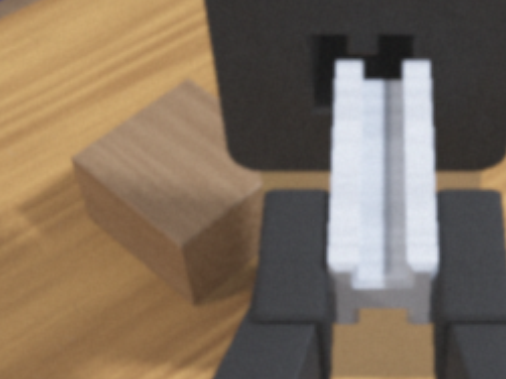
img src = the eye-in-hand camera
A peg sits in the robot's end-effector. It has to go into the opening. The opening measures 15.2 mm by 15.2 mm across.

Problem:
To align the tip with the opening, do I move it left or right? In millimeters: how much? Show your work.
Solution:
Tip at [383, 91], opening at [363, 75]
Gap along the axis ≈ 2.0 mm
Pushed straight in, it lands at [383, 81]
Its miss has a component of 20.1 px right
Scale that way ≈ 6.58 px/mm
Offset = 20.1 / 6.58 = 3.1 mm
Final answer: Left, 3.1 mm
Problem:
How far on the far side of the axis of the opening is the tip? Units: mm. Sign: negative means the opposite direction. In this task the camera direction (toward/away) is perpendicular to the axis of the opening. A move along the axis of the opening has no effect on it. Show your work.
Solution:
Tip at [383, 91], opening at [363, 75]
Gap along the axis ≈ 2.0 mm
Pushed straight in, it lands at [383, 81]
Its miss has a component of 5.9 px farther from the camera
Scale that way ≈ 4.74 px/mm
Offset = 5.9 / 4.74 = 1.2 mm
Final answer: 1.2
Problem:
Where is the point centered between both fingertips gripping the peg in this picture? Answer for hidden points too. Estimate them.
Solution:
[383, 229]
